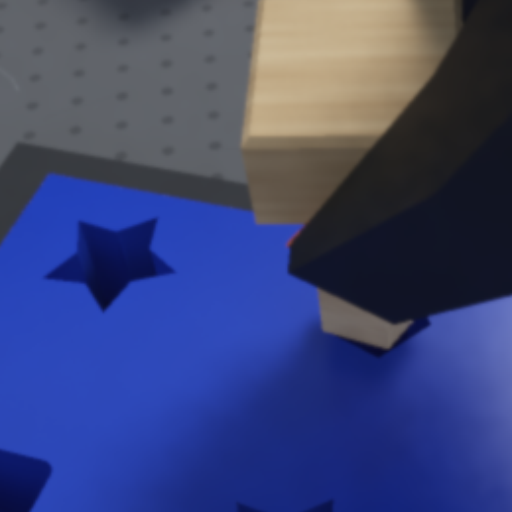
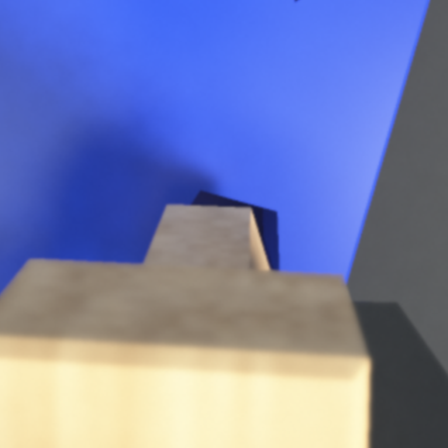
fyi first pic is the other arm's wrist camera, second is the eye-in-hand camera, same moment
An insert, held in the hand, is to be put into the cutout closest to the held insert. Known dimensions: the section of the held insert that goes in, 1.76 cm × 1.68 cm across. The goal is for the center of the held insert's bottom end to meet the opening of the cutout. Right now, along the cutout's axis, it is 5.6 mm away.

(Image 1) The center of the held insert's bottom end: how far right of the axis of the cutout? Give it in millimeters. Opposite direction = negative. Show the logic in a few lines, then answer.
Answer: Tip at (371, 302), cutout at (376, 313)
Gap along the axis ≈ 5.6 mm
Pushed straight in, it lands at (372, 324)
Its miss has a component of 5.1 px left
Scale that way ≈ 6.07 px/mm
Offset = 5.1 / 6.07 = 0.8 mm
=> -0.8
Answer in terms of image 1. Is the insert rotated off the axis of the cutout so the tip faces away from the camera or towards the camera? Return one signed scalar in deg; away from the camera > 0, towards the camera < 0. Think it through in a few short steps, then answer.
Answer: Tip at (371, 302)
50 mm back along its center line: (356, 64)
If it were straight, that would be at (359, 38)
The difference has a component of 23.9 px towards the camera
At about 5.04 px/mm, that's 23.9 / 5.04 = 4.7 mm
Its tail end leans asin(4.7 / 50) = 5° that way, so its tip points away from the camera
=> 5
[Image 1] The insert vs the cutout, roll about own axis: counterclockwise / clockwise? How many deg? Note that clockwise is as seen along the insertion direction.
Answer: 15° counterclockwise
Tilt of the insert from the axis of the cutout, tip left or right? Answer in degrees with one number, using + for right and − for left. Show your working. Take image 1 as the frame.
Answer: Tip at (371, 302)
50 mm back along its center line: (356, 64)
If it were straight, that would be at (359, 38)
The difference has a component of 4.3 px left
At about 8.18 px/mm, that's 4.3 / 8.18 = 0.5 mm
Its tail end leans asin(0.5 / 50) = 1° that way, so its tip points right
=> 1
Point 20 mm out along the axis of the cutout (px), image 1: (373, 228)
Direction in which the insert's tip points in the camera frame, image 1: [0.05, 0.54, 0.84]
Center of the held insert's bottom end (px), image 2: (207, 263)
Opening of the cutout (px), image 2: (224, 253)
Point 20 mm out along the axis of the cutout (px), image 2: (233, 318)
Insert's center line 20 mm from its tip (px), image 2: (195, 333)
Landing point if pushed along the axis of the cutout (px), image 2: (206, 247)
